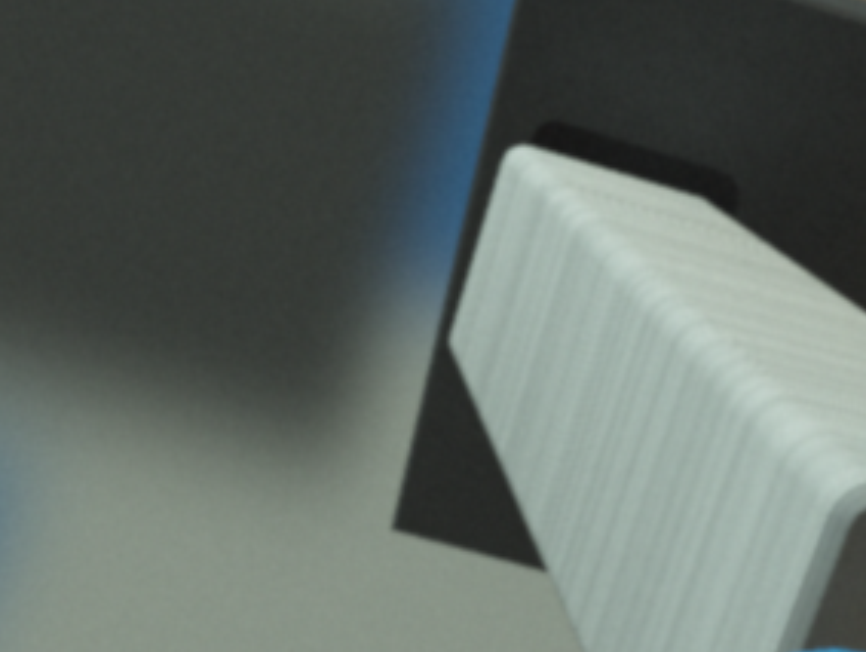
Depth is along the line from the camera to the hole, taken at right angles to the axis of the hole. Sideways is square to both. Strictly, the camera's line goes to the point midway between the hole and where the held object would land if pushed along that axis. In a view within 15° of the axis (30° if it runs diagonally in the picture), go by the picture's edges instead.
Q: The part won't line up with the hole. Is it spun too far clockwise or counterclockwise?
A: It's spun 3.3° too far clockwise.
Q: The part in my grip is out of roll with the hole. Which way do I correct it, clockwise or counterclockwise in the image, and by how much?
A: Counterclockwise, by 3.3°.
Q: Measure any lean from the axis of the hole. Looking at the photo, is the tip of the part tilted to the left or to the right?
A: To the left.
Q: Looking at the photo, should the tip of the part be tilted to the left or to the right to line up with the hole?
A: To the right.
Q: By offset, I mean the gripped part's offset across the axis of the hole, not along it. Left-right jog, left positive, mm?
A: -3 mm
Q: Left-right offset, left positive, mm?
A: 3 mm
